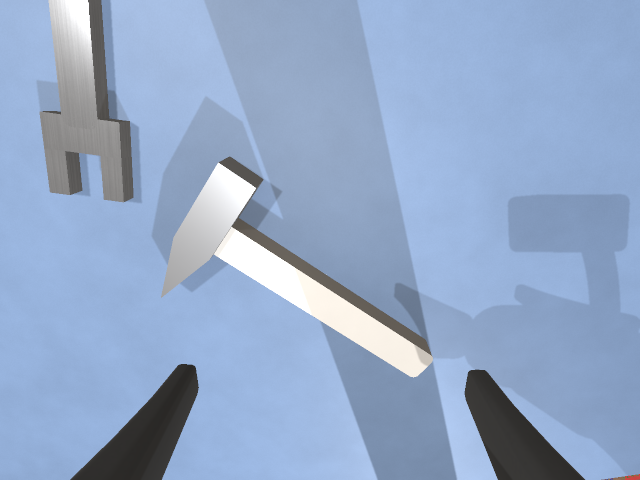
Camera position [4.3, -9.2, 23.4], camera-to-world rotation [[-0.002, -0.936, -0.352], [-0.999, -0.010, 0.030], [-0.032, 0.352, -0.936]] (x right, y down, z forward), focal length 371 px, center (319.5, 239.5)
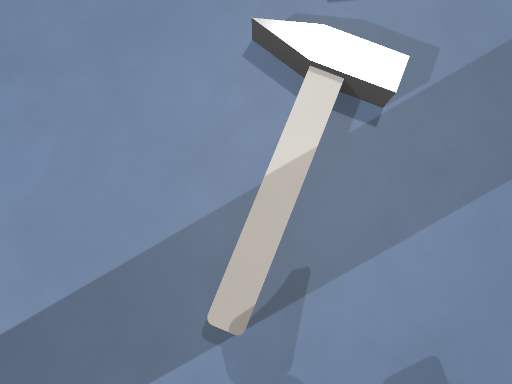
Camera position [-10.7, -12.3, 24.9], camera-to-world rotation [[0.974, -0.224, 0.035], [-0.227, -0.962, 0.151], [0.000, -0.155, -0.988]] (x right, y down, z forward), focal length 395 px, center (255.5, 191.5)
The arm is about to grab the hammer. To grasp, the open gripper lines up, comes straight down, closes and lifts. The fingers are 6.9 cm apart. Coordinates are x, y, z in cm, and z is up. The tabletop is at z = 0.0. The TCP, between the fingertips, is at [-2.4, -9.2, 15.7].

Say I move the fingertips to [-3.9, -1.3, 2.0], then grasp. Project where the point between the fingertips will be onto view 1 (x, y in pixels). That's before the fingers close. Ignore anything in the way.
[204, 241]

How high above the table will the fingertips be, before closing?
2.0 cm

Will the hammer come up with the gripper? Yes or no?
No

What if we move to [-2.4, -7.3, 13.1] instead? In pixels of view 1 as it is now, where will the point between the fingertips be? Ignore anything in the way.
[272, 322]

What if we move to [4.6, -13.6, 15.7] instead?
[565, 84]

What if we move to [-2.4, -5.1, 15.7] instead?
[170, 377]

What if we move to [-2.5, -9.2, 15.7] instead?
[330, 382]
